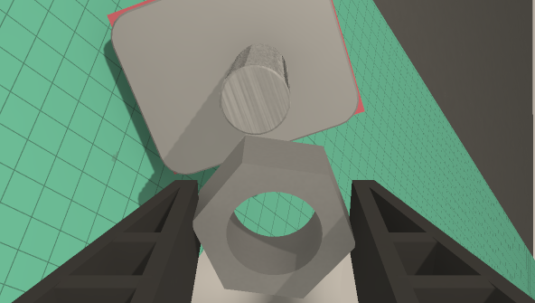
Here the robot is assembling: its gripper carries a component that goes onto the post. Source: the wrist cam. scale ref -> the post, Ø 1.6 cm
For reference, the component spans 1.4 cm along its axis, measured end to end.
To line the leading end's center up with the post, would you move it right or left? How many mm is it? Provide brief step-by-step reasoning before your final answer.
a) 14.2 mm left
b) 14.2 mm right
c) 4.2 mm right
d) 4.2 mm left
Leading end at (274, 199), post at (255, 101)
Gap along the axis ≈ 16.7 mm
Pushed straight on, it lands at (274, 173)
Its miss has a component of 18.9 px right
Scale that way ≈ 4.51 px/mm
Offset = 18.9 / 4.51 = 4.2 mm
Answer: d
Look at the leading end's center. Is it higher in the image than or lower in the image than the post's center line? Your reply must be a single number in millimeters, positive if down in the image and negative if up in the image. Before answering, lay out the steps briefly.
Leading end at (274, 199), post at (255, 101)
Gap along the axis ≈ 16.7 mm
Pushed straight on, it lands at (274, 173)
Its miss has a component of 72.0 px down in the image
Scale that way ≈ 4.38 px/mm
Offset = 72.0 / 4.38 = 16.4 mm
Answer: 16.4
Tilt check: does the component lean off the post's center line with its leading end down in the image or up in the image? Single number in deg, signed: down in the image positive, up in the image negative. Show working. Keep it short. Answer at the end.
Leading end at (274, 199)
10 mm back along its center line: (274, 224)
If it were straight, that would be at (274, 219)
The difference has a component of 5.2 px down in the image
At about 5.06 px/mm, that's 5.2 / 5.06 = 1.0 mm
Its tail end leans asin(1.0 / 10) = 6° that way, so its leading end points up in the image
Answer: -6
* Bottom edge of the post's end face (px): (255, 133)
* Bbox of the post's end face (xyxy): [221, 67, 288, 133]
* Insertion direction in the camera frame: [0.00, -0.33, 0.94]
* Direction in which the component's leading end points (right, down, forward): [0.00, -0.43, 0.90]
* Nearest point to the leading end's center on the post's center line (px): (252, 118)
